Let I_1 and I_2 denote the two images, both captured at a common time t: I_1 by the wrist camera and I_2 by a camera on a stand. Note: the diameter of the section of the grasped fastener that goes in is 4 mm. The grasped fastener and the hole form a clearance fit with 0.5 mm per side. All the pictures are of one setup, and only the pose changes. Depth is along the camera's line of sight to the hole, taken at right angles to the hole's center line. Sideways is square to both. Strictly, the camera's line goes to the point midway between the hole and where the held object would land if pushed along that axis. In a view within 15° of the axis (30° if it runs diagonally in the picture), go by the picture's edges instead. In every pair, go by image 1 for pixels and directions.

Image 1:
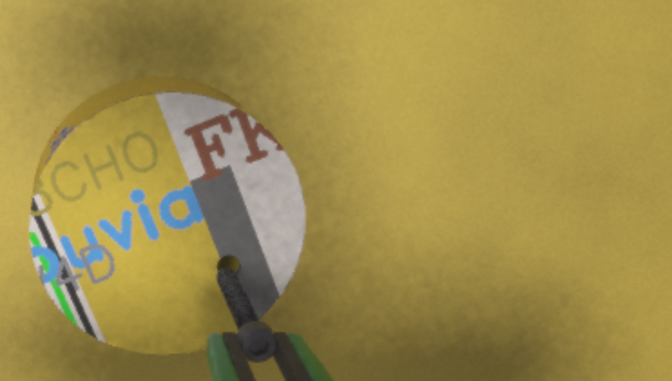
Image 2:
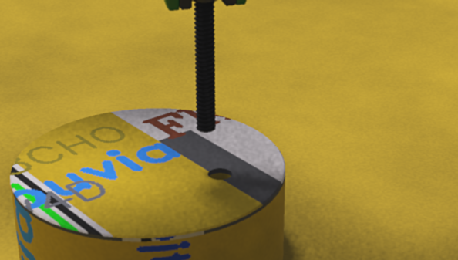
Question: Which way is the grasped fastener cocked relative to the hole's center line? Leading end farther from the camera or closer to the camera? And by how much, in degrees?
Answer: 0.1° farther
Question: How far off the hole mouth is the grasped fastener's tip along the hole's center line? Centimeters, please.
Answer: 0.98 cm

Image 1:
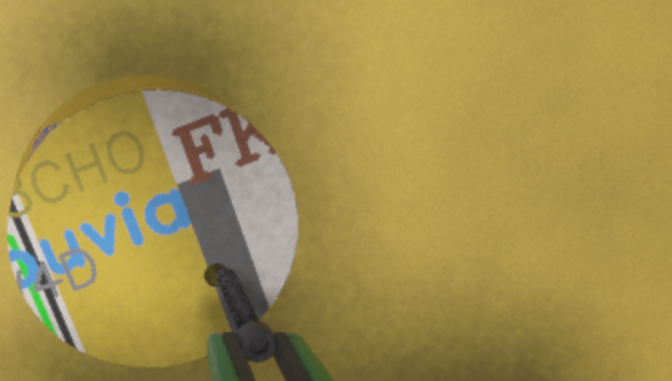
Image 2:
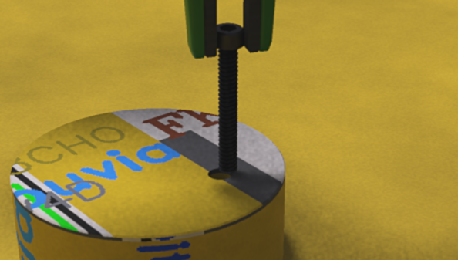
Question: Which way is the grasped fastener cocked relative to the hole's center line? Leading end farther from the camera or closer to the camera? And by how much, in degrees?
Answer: 0.8° closer
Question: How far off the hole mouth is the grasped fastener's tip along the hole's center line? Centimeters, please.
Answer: 0.09 cm

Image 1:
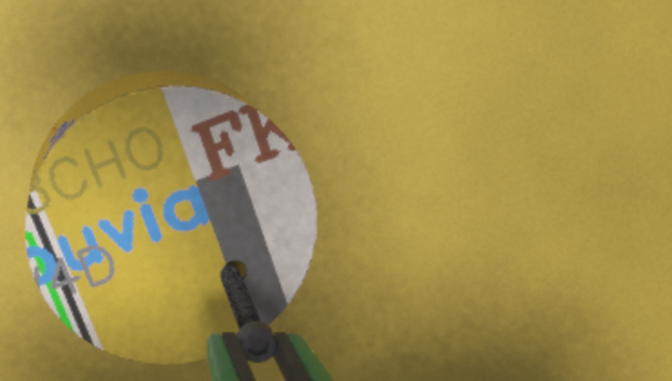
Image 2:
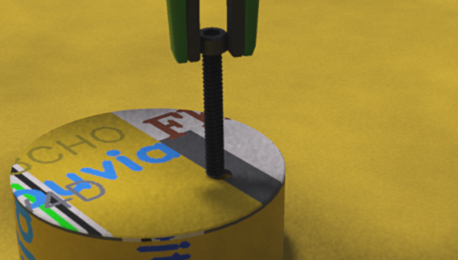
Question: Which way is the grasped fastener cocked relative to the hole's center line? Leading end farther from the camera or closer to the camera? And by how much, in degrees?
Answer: 0.9° closer
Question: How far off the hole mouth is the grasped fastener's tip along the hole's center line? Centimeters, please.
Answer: 0.05 cm

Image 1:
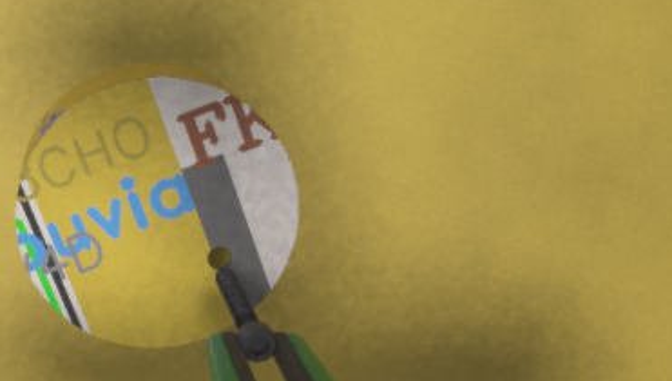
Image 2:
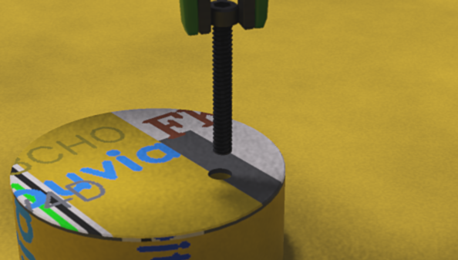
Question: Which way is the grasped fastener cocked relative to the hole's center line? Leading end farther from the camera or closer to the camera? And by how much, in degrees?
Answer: 0.1° closer
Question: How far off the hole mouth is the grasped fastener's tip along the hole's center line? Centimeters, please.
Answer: 0.60 cm

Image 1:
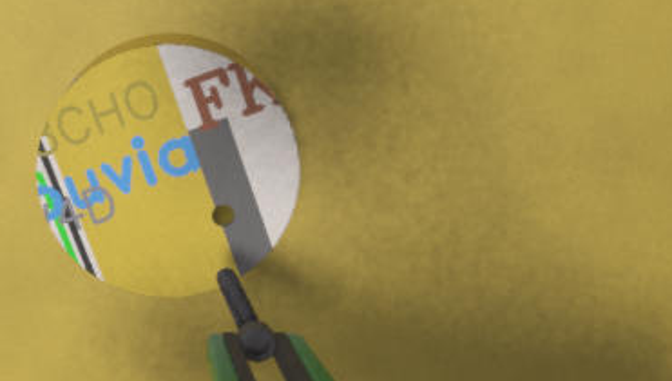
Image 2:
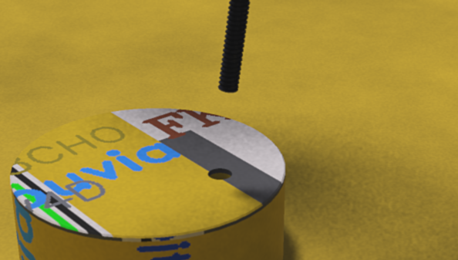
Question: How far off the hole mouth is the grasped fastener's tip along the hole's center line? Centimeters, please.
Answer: 2.12 cm

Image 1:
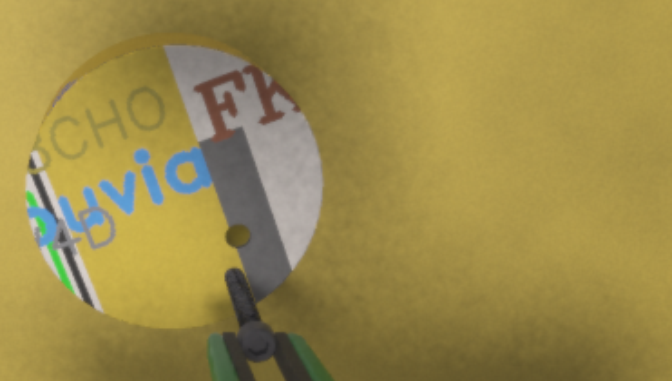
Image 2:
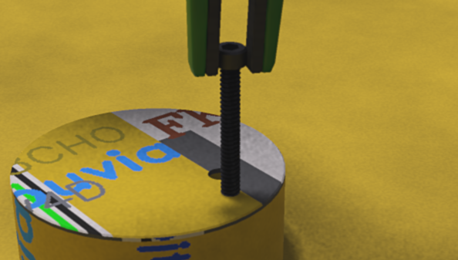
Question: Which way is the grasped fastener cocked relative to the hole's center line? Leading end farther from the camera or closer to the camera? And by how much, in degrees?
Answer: 0.0°
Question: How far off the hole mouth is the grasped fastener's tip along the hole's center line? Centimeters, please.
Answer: 0.02 cm
